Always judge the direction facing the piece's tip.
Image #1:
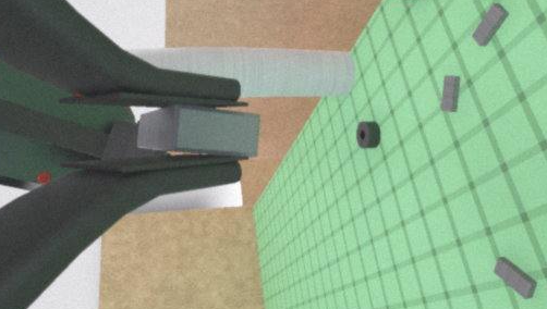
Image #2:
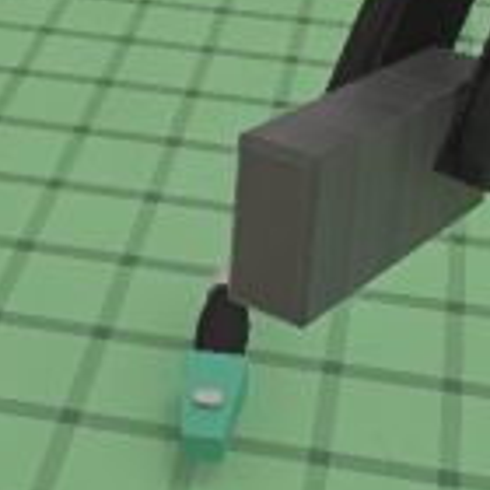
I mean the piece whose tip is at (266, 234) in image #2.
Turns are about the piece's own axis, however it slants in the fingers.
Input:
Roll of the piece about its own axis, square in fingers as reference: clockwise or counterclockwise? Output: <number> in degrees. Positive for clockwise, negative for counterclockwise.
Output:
-6

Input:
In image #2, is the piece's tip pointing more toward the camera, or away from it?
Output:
toward

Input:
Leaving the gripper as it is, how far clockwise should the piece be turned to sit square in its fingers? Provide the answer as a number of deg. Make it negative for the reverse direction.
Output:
6
